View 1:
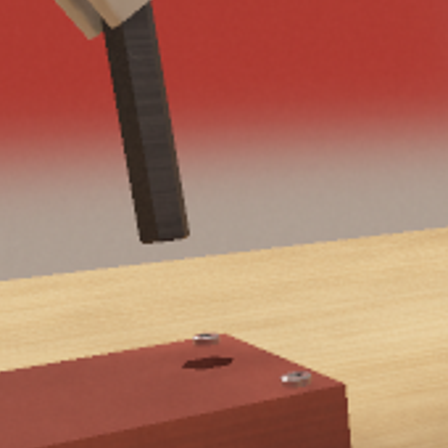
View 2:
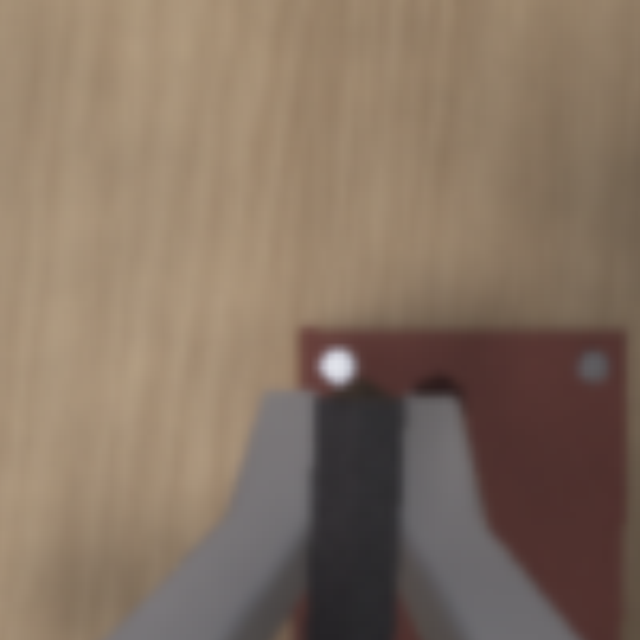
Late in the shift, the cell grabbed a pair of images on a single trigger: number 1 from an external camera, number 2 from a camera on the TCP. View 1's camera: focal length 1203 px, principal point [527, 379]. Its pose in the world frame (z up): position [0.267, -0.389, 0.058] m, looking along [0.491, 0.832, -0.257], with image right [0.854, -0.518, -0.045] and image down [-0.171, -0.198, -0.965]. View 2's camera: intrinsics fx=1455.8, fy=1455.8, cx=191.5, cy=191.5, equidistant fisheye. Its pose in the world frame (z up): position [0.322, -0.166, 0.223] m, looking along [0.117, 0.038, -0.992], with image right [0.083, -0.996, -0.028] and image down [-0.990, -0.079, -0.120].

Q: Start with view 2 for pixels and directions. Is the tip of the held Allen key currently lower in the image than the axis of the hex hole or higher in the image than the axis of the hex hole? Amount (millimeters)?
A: 0 mm
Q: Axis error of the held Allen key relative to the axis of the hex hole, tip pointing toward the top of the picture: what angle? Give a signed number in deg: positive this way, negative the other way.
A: 1
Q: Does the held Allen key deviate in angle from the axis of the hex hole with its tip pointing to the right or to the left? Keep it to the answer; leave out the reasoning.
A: right
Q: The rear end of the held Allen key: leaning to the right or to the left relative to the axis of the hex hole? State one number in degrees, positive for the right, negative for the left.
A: -5
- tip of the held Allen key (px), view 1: [165, 240]
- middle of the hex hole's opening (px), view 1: [207, 363]
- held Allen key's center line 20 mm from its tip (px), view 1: [145, 119]
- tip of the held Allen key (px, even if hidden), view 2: [359, 408]
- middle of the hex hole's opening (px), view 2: [437, 403]
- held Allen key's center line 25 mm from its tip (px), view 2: [359, 418]
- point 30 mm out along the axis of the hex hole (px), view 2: [471, 408]
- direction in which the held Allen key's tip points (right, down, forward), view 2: [0.12, 0.10, 0.99]
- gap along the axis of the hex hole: 19 mm
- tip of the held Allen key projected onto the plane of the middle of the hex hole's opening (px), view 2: [348, 404]
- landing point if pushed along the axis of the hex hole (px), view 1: [179, 350]
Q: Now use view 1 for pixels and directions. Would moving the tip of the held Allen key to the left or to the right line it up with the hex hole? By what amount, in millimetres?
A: 4 mm right
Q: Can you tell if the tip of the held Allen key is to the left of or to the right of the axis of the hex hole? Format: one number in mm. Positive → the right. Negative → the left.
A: -4
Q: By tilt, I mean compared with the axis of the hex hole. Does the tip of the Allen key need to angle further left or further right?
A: Further left
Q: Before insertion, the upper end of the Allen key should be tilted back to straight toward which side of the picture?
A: Right
